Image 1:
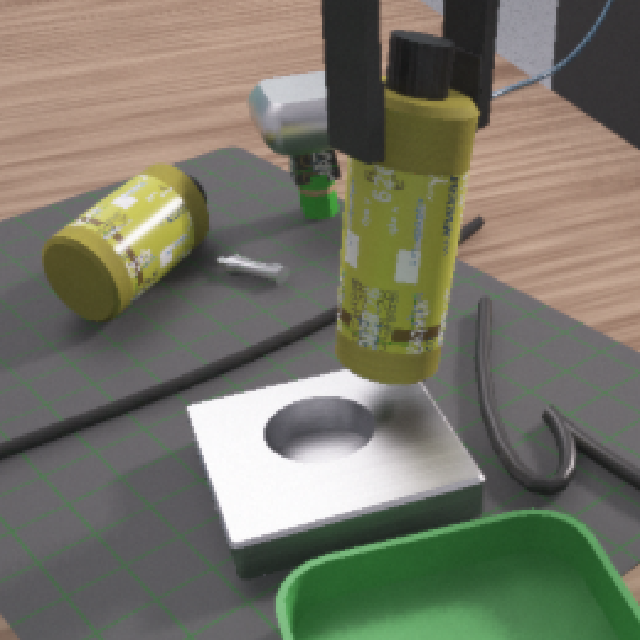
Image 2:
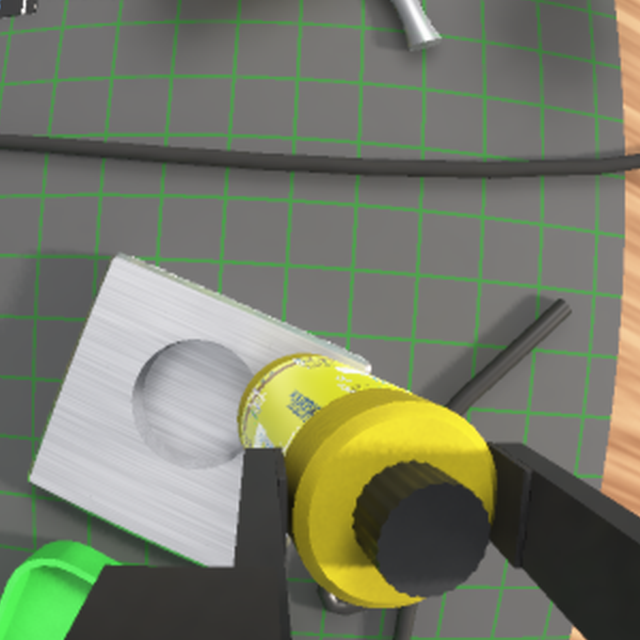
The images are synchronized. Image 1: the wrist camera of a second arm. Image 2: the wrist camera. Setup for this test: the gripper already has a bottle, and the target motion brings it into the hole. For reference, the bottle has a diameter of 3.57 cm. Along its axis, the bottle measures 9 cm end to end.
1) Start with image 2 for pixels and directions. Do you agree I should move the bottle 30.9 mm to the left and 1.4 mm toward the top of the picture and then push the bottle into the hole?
No. Tilt the bottle's rear end 12° to the left and 2° toward the top of the picture, pivoting on its leading end. Then make that move, and guide it straight in.
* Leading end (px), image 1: (386, 363)
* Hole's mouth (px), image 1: (319, 428)
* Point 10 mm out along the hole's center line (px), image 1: (315, 402)
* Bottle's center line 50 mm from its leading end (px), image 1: (404, 203)
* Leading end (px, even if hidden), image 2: (301, 417)
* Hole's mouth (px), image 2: (195, 405)
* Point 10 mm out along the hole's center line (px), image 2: (189, 410)
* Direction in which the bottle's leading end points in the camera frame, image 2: [-0.14, -0.15, 0.98]
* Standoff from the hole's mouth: 11.0 mm
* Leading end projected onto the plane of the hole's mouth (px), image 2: (301, 411)
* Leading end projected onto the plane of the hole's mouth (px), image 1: (388, 392)
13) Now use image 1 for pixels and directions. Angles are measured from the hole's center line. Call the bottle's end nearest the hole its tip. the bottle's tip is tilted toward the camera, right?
yes
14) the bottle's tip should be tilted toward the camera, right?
no
